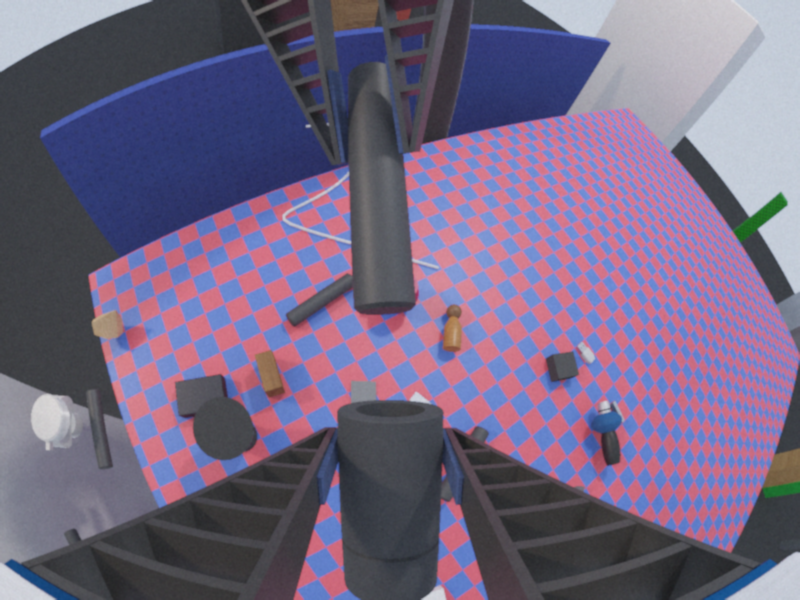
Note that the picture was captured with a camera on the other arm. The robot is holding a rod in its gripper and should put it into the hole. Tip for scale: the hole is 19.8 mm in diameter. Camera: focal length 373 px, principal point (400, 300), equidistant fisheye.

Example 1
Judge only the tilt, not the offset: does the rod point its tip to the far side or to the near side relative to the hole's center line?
Near side
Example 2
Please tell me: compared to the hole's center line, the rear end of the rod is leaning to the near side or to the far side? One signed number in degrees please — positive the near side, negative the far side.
-5
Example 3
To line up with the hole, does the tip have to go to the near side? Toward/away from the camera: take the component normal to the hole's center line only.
Yes
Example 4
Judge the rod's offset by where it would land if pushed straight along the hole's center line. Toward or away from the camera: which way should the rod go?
Toward the camera
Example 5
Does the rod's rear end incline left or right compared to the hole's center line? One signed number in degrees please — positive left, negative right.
4
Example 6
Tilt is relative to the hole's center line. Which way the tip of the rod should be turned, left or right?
It should be turned to the left.
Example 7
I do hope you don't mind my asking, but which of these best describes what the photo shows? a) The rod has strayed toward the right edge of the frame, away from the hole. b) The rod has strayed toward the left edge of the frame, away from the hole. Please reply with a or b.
b
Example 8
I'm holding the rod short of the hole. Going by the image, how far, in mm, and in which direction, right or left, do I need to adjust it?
1.6 mm, right
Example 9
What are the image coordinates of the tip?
(385, 311)
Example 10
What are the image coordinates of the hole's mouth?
(390, 409)
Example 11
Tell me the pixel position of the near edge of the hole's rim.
(390, 417)
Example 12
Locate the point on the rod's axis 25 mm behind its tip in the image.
(380, 230)
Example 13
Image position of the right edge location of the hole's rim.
(424, 409)
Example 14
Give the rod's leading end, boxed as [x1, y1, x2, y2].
[358, 306, 411, 314]
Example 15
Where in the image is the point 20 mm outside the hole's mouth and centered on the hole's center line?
(390, 339)
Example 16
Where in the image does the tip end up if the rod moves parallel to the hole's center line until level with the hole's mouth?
(384, 407)
